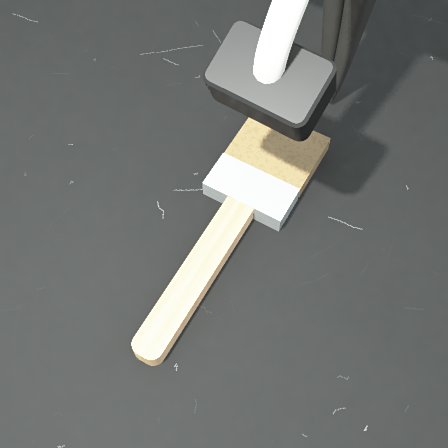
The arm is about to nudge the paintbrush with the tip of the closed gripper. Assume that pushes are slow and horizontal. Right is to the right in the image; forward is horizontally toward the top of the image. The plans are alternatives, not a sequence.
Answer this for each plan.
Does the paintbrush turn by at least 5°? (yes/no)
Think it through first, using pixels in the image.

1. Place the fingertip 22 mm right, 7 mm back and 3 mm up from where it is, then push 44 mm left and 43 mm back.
Center of mass: [242, 204]
Path: [362, 99] to [302, 151]
The line of the push goes through the center of mass.
That leaves almost no lever to turn it.
Answer: no

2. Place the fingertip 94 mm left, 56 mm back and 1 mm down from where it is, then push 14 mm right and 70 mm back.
Center of mass: [242, 204]
Path: [190, 162] to [210, 260]
Looking along the push, its line passes 26 mm right of the center of mass.
Pushing on the right turns it counterclockwise.
Answer: yes

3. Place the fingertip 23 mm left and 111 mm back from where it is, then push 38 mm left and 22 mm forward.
Center of mass: [242, 204]
Path: [305, 236] to [241, 205]
The line of the push goes through the center of mass.
That leaves almost no lever to turn it.
Answer: no
